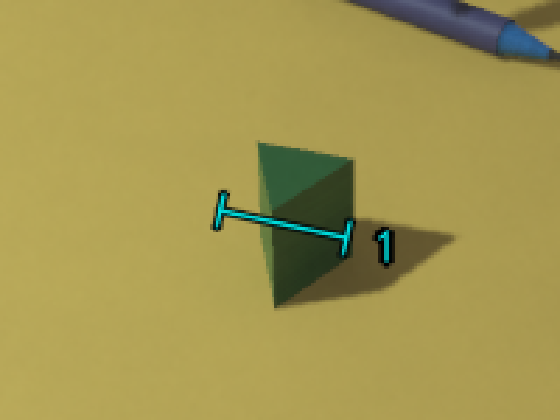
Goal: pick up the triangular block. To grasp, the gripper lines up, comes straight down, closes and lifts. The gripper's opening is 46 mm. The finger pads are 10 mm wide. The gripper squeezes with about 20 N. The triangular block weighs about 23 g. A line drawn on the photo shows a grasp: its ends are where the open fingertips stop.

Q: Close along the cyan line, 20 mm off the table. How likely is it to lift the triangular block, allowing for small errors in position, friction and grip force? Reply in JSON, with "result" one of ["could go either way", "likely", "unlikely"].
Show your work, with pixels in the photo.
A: Open fingertips: (220, 210) and (346, 238)
Way in: clear.
The fingers overlap it by 22 mm from their tips.
Width at the pads: 24 mm
Once gripped, the pads press on it about 25° from head-on.
Weight: about 23 g
Center of mass: (295, 219), 2 mm horizontally from the middle of where it's gripped
The pads can hold that.
Answer: {"result": "likely"}
